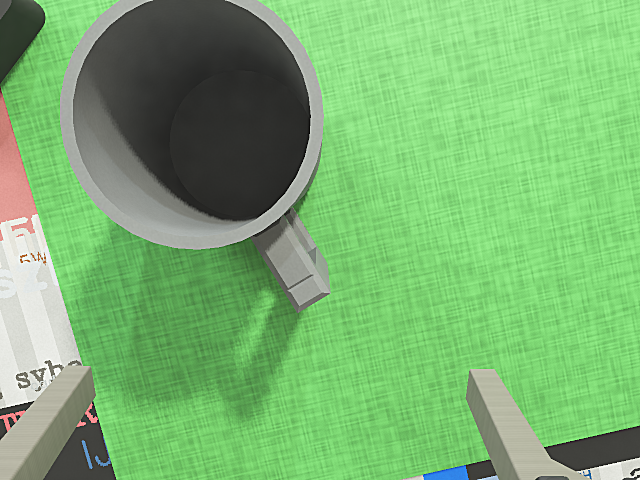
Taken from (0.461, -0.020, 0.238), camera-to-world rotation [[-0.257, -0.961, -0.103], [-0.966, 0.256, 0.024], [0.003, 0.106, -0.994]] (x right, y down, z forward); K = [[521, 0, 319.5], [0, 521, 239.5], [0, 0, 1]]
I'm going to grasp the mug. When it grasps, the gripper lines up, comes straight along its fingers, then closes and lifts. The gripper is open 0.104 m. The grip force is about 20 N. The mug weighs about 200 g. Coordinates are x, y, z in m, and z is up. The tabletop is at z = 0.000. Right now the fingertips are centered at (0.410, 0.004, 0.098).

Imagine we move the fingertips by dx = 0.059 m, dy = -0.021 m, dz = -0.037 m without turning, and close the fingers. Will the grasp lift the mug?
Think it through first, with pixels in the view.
Open fingertips: (148, 161) and (457, 164)
Their height above the table: 0.061 m
Way in: a finger hits the mug at (100, 208).
Answer: No
